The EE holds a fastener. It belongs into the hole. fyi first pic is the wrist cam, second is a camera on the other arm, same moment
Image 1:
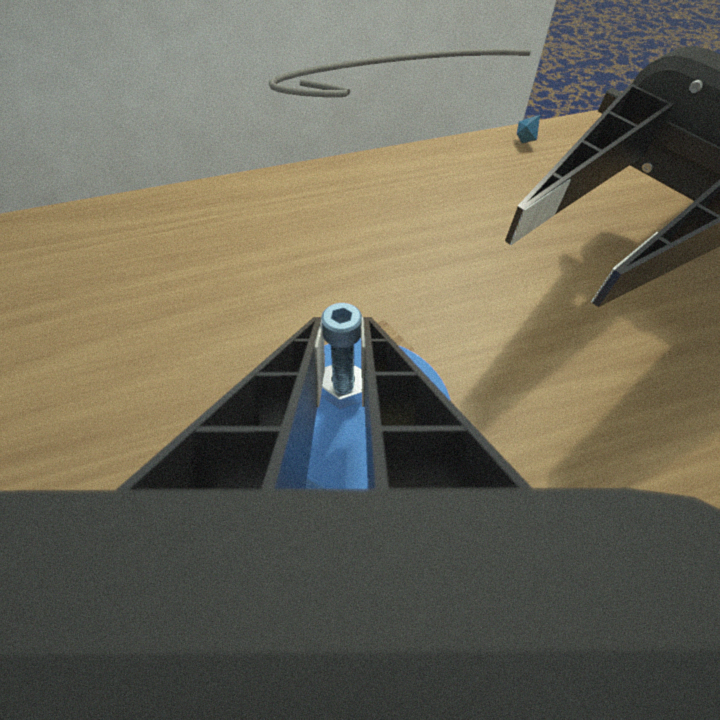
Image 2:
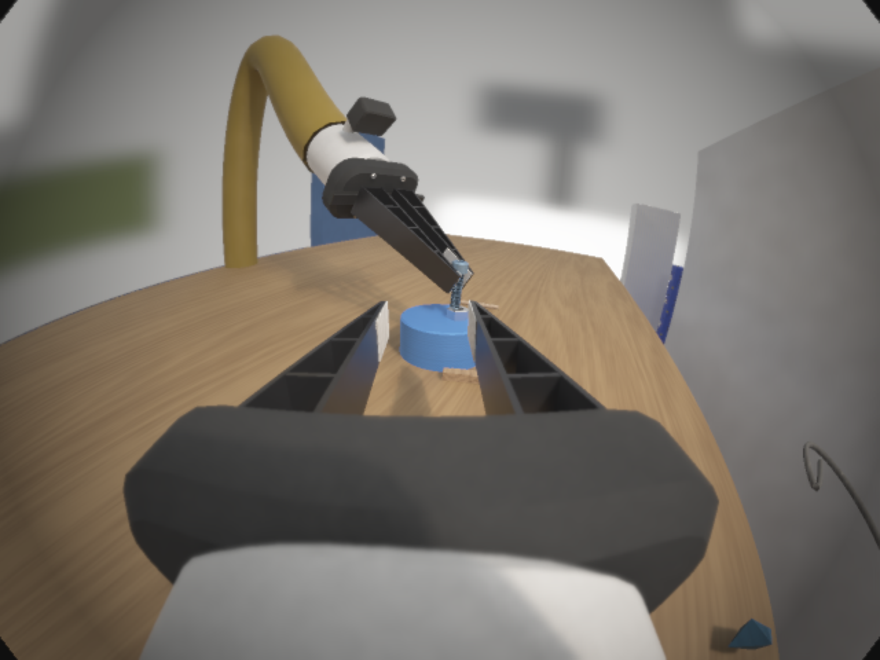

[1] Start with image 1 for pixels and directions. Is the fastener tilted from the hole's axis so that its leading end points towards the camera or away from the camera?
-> Towards
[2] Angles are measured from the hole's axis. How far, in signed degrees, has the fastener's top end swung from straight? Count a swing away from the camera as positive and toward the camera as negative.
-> +3°
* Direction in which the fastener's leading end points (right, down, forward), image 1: [-0.01, 0.64, 0.77]
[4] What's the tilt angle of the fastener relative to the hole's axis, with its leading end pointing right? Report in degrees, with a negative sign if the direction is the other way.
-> 0
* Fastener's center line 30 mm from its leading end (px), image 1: [342, 327]
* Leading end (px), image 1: [343, 385]
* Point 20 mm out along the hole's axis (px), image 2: [460, 282]
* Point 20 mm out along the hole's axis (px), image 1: [342, 343]
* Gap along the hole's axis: 0.3 mm
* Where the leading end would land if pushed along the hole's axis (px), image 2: [454, 307]
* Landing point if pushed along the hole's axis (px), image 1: [343, 385]
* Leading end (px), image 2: [454, 307]
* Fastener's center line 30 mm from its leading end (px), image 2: [459, 268]
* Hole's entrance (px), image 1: [343, 378]
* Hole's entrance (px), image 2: [458, 308]
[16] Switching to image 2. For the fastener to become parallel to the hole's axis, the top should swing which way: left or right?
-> Left
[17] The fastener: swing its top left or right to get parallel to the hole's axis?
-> Left
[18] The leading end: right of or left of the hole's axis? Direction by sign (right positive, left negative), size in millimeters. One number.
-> -2.7
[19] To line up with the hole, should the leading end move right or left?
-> Right
